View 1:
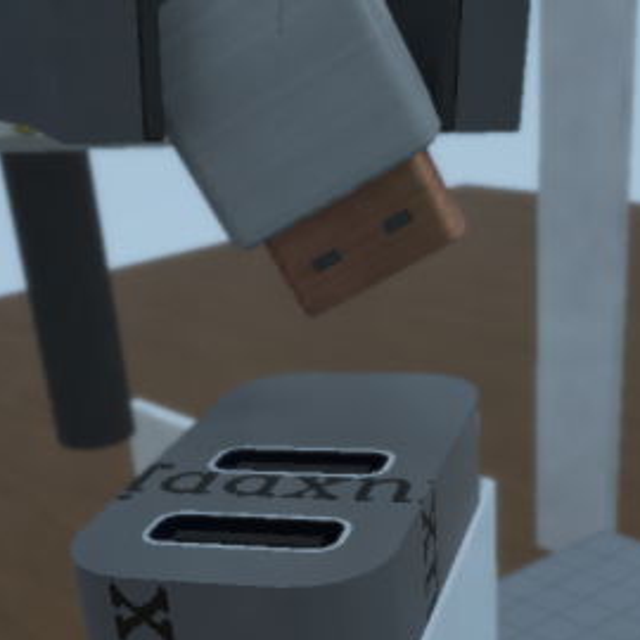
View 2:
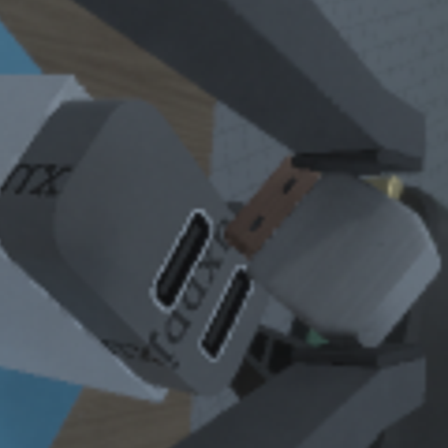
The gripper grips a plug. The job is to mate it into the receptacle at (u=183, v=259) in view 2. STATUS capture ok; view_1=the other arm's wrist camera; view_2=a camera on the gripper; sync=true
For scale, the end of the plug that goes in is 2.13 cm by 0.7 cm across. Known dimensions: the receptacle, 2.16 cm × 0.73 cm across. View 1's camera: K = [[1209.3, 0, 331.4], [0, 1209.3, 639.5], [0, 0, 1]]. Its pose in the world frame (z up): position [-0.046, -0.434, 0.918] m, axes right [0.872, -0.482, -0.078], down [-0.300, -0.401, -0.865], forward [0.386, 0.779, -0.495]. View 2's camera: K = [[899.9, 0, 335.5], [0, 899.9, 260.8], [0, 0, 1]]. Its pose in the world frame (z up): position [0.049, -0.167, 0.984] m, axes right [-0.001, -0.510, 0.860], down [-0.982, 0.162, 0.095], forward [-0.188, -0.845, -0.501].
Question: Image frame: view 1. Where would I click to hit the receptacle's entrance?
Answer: (300, 461)
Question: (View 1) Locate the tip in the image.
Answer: (384, 271)
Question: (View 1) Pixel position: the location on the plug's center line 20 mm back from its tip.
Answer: (298, 113)
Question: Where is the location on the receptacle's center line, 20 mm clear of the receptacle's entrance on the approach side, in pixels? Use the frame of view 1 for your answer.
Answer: (284, 297)
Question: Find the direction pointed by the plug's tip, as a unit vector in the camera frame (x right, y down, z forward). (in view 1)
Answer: [0.50, 0.74, 0.46]
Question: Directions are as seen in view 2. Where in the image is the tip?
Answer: (263, 200)
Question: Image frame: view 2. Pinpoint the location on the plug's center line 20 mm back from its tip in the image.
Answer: (334, 252)
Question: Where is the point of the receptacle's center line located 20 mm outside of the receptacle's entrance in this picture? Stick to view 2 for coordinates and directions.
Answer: (262, 269)
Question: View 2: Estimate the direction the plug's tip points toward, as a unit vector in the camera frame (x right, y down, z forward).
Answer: [-0.69, -0.50, 0.53]
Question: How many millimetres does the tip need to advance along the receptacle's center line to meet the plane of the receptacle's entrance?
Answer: 20.5 mm
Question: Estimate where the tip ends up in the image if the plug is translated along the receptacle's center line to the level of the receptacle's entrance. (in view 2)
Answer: (180, 194)
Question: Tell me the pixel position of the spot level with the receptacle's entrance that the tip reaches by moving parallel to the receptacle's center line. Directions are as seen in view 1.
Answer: (393, 435)
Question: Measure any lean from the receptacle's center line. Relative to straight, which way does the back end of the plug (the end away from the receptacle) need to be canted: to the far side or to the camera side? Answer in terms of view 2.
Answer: Far side
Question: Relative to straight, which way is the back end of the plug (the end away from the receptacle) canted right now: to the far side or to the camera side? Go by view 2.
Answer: Camera side
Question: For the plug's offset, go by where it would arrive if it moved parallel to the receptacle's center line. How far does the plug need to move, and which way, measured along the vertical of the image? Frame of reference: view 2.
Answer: 13.2 mm toward the bottom
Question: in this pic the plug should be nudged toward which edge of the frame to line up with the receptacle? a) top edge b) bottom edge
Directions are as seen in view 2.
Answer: b
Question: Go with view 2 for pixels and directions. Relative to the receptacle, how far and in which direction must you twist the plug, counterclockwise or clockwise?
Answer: Twist it 10° clockwise.
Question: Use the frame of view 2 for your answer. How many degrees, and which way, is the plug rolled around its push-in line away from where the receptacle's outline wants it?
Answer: 10° counterclockwise.
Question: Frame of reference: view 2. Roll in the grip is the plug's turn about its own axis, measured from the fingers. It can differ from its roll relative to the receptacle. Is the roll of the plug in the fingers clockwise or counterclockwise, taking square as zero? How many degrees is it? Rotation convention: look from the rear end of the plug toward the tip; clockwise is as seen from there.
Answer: 28° clockwise
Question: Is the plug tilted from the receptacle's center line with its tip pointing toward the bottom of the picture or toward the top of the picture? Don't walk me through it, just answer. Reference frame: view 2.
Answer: Up
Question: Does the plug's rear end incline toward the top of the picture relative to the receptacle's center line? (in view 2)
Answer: No
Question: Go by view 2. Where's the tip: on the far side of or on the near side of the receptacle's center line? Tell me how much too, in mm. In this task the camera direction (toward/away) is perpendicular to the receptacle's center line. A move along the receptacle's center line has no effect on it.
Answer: 2.8 mm to the near side
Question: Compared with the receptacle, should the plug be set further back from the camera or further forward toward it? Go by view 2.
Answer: Further back
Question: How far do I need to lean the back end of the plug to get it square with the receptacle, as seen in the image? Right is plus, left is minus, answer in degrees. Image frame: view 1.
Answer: 25°
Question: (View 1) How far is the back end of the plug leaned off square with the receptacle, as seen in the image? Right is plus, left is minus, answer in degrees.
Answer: -25°
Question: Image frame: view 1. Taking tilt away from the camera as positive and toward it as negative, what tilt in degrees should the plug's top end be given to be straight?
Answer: +2°
